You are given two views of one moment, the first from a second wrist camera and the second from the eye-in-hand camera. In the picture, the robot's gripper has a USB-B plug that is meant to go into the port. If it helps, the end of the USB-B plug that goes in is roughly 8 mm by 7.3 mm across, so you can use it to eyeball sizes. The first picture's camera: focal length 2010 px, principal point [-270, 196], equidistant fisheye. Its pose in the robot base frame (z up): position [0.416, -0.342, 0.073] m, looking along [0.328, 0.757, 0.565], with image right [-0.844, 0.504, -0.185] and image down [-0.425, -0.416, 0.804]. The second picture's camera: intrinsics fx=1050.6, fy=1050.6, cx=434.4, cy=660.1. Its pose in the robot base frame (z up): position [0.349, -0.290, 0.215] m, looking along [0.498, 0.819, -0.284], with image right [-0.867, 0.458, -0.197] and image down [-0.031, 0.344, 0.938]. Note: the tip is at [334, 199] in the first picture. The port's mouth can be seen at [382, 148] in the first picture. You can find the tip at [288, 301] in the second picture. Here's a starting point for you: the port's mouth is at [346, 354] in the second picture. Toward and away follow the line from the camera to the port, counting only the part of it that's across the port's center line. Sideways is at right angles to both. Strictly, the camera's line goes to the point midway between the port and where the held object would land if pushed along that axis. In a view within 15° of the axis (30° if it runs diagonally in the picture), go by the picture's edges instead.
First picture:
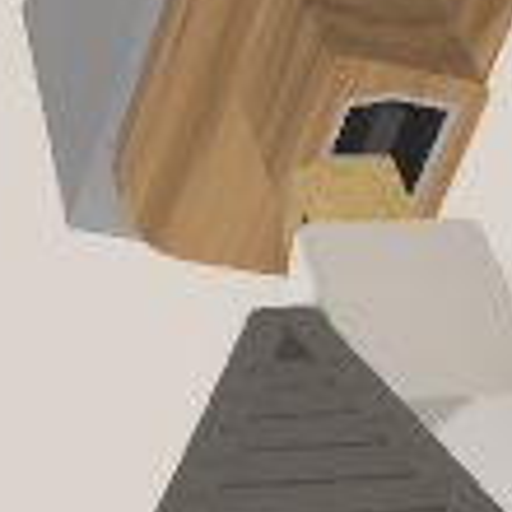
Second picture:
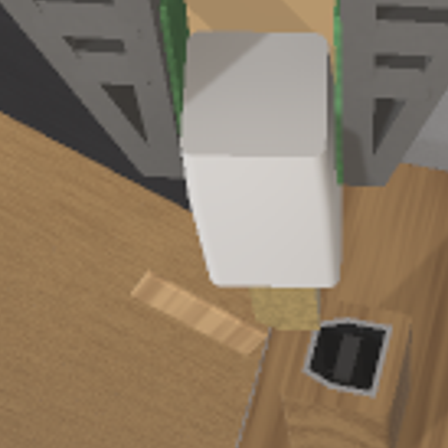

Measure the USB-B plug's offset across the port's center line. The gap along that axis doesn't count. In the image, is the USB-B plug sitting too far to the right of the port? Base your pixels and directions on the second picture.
No
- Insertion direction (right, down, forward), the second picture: [-0.04, 0.28, 0.96]
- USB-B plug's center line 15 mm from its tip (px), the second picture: [274, 211]
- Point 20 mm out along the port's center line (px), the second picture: [337, 246]
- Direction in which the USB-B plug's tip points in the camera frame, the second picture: [-0.04, 0.28, 0.96]
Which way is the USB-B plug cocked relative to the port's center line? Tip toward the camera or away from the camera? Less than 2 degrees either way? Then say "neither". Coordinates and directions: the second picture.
neither
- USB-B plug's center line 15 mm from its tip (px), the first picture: [383, 327]
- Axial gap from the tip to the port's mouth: 9 mm
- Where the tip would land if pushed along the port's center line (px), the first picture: [308, 134]
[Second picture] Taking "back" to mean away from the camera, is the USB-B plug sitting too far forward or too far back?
too far back
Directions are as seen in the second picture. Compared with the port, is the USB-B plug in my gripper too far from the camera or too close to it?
It's too far from the camera.
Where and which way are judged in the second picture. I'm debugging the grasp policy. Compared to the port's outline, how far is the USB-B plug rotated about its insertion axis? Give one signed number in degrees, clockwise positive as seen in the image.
-12.2°
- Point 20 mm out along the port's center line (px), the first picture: [451, 307]
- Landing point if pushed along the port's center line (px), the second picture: [295, 344]
